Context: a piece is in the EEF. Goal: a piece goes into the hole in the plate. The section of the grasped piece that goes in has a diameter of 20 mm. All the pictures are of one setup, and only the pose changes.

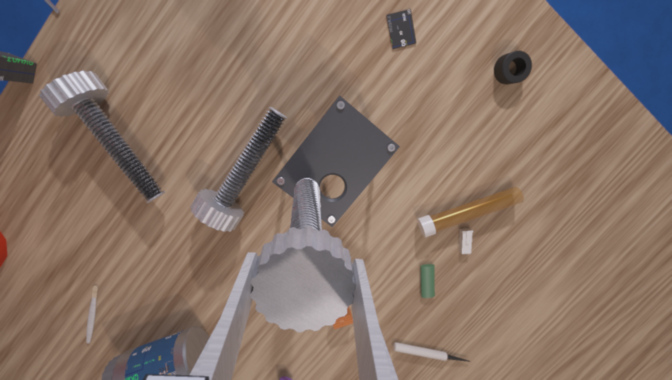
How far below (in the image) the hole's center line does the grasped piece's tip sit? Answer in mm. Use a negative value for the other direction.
-2.6
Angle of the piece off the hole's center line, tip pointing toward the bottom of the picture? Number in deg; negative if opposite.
-10
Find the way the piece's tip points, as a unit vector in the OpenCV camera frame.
[-0.07, -0.38, 0.92]

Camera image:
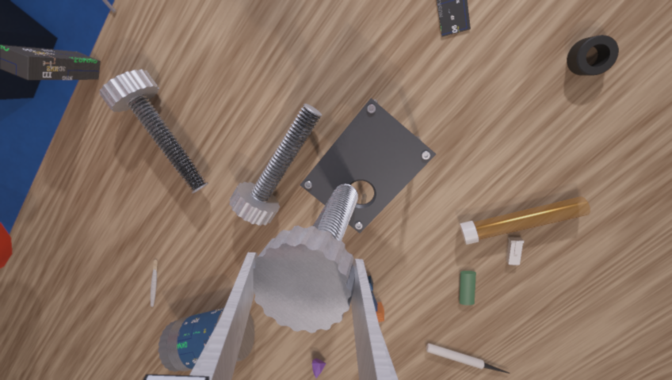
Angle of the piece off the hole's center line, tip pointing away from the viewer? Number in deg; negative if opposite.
-2
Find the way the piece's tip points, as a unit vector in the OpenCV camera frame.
[0.20, -0.33, 0.92]
